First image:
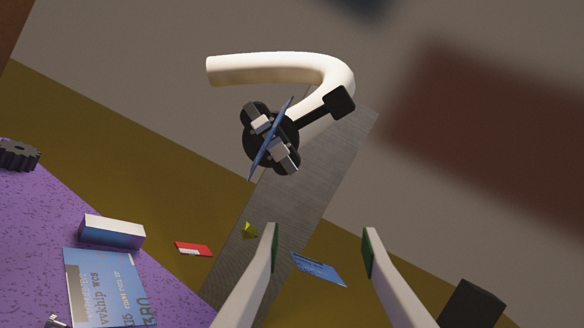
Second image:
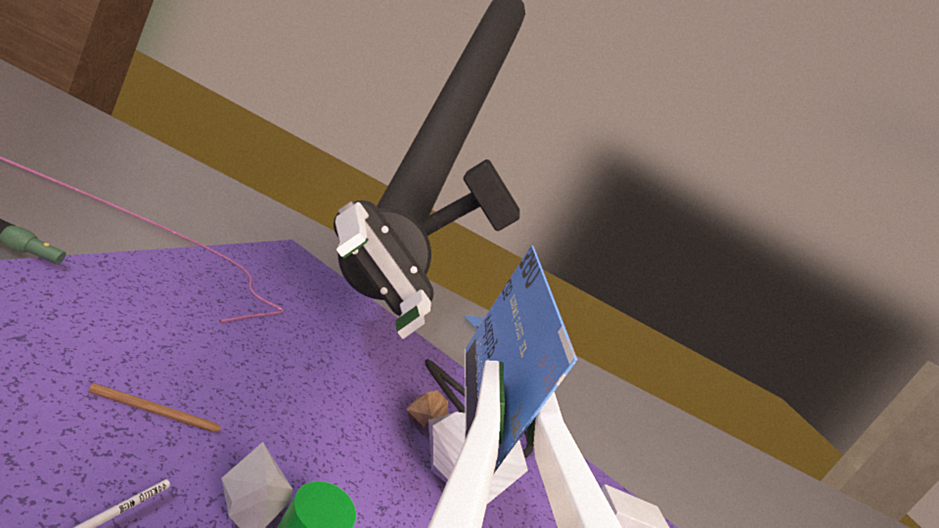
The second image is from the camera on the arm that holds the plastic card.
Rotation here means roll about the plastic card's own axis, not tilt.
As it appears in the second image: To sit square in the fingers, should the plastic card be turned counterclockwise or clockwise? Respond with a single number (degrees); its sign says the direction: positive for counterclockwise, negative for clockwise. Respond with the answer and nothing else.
28
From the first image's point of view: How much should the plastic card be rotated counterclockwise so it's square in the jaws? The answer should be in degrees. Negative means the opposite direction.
-28
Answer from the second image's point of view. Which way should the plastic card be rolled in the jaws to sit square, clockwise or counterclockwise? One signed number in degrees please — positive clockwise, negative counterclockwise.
-28
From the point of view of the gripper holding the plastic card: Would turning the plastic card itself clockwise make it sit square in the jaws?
no
